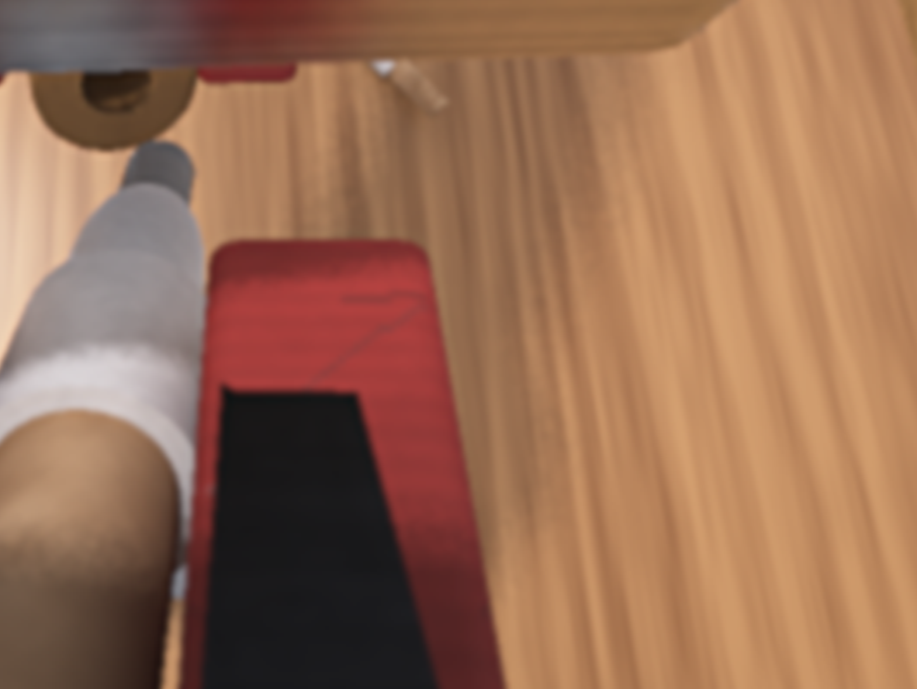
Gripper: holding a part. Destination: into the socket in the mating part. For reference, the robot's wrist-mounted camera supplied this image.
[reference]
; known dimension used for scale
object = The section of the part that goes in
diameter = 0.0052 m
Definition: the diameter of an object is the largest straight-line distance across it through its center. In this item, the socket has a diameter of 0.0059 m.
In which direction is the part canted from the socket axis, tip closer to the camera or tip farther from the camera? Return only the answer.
farther
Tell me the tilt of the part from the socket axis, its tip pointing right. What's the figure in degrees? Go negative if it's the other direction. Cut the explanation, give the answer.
11
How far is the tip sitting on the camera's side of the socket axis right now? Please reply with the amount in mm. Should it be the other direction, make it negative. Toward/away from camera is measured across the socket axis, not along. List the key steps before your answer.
Tip at (160, 171), socket at (116, 84)
Gap along the axis ≈ 11.5 mm
Pushed straight in, it lands at (135, 91)
Its miss has a component of 11.4 px farther from the camera
Scale that way ≈ 10.22 px/mm
Offset = 11.4 / 10.22 = 1.1 mm
So: -1.1
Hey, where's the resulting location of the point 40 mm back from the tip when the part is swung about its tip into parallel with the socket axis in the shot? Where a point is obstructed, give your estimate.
(320, 685)
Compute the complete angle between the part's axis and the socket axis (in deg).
22°
